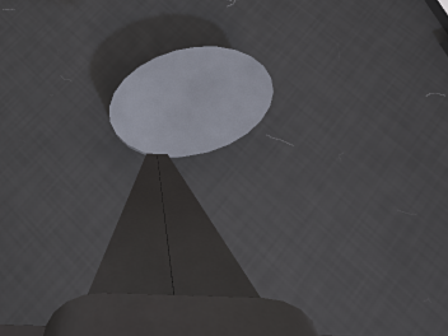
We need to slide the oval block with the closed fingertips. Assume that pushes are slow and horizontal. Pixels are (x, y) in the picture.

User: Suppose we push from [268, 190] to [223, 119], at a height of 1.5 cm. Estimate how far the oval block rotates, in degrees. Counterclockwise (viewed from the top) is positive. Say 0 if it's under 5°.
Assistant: 9
